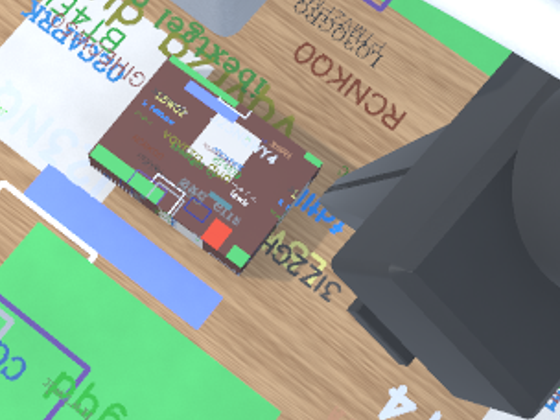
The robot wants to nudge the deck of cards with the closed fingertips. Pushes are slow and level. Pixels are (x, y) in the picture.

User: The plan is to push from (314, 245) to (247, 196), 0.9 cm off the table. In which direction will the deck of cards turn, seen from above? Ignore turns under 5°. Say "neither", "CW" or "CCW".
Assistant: neither
